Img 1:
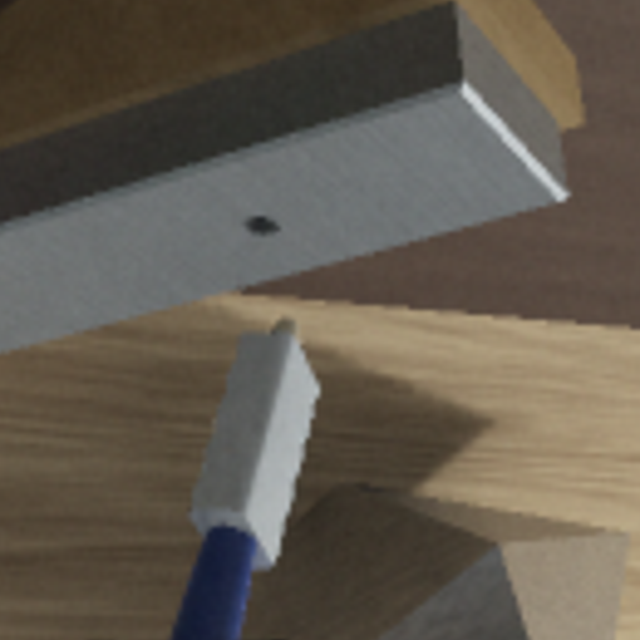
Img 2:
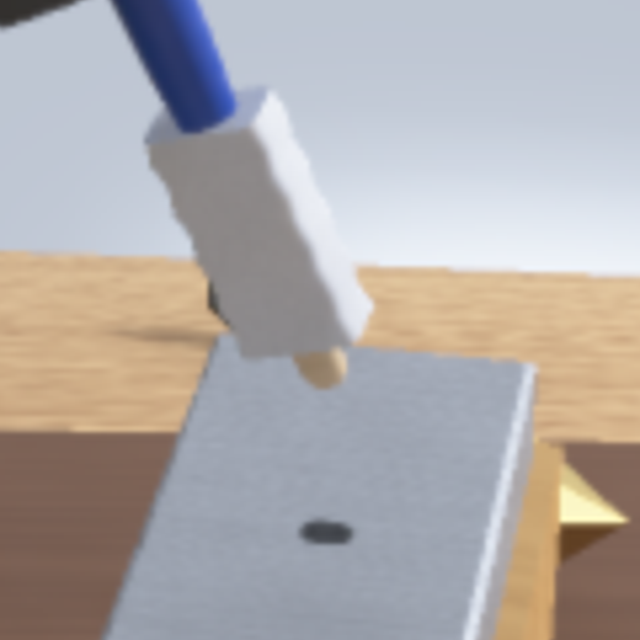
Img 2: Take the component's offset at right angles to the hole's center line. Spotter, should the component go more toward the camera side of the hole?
Yes
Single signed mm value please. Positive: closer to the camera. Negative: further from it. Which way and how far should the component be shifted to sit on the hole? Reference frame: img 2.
2.7
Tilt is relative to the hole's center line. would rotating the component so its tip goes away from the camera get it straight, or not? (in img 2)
no
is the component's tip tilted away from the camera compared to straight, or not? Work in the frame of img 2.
yes
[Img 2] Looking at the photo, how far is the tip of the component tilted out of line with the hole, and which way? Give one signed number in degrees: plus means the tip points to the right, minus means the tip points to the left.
21°
